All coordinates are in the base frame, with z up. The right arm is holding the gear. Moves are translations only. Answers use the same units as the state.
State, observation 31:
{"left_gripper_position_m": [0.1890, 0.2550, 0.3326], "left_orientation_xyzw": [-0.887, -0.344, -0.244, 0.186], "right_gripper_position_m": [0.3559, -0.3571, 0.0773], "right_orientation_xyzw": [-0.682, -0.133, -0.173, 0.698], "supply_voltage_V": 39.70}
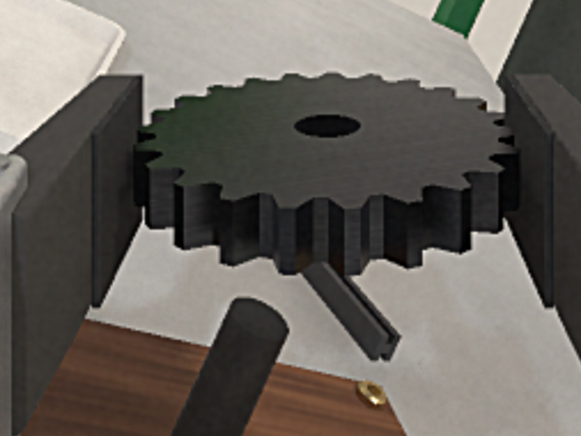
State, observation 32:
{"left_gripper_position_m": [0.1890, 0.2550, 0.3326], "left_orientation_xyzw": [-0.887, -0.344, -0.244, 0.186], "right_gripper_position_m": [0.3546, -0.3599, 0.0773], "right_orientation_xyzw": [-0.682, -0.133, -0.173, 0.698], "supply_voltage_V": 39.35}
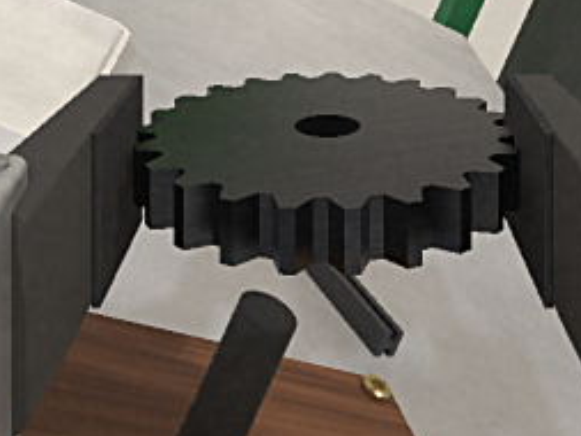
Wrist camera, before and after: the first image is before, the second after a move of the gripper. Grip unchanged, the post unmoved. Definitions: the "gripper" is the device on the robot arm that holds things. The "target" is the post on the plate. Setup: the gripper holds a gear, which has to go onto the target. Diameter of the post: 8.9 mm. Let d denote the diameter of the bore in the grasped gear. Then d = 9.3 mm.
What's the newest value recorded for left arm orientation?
[-0.887, -0.344, -0.244, 0.186]

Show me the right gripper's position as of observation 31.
[0.3559, -0.3571, 0.0773]

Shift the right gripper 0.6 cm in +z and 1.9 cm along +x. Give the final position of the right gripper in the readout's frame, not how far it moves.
[0.3736, -0.3599, 0.0833]
